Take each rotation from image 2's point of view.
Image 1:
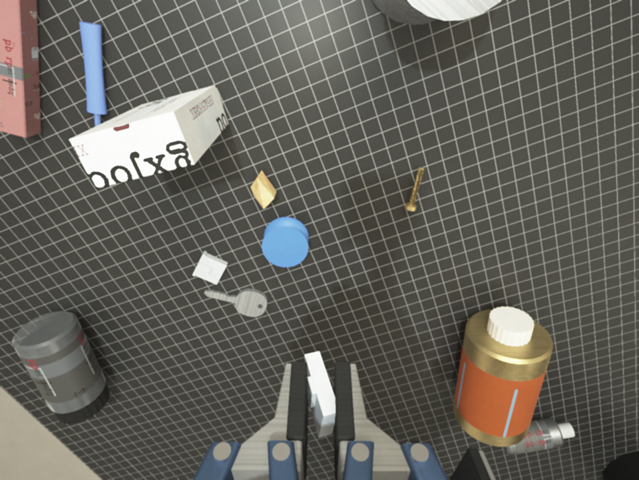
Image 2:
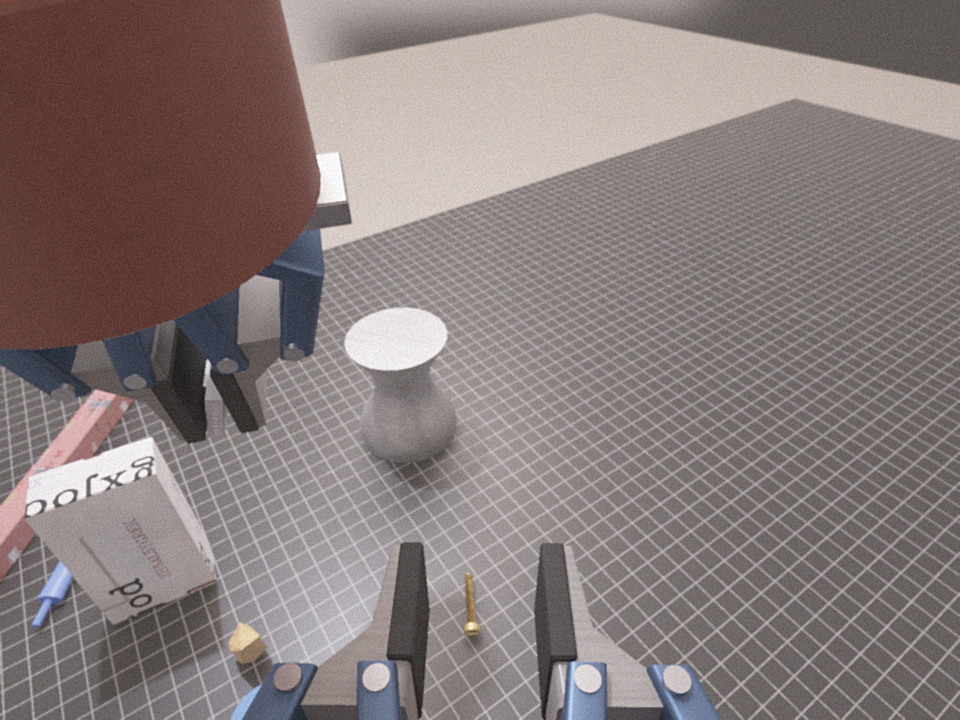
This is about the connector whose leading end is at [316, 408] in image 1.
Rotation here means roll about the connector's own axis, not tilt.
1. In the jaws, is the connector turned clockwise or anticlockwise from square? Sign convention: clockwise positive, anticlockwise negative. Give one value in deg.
+17
